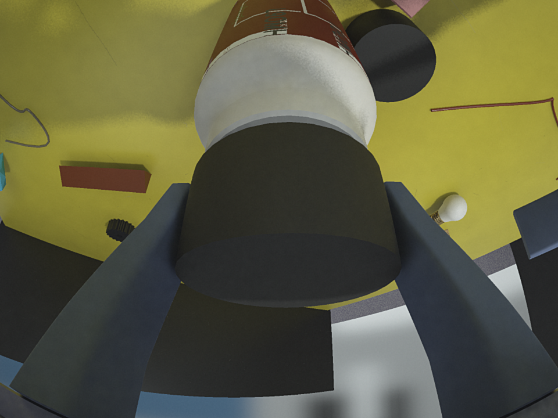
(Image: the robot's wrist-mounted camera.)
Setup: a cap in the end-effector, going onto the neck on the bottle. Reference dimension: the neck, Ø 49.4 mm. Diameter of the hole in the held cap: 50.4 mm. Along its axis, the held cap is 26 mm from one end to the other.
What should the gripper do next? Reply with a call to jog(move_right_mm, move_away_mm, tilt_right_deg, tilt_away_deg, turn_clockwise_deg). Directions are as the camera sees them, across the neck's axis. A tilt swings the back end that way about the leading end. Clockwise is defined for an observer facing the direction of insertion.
jog(0.0, 0.0, 0, 0, 0)
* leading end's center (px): (287, 194)
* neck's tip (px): (287, 179)
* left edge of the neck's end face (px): (207, 182)
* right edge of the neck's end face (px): (366, 178)
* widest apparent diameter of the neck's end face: 162 px
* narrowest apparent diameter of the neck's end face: 104 px
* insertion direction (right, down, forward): [0.00, -0.84, 0.54]
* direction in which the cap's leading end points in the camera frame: [0.00, -0.85, 0.53]
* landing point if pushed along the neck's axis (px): (287, 179)
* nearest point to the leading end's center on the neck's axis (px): (287, 194)
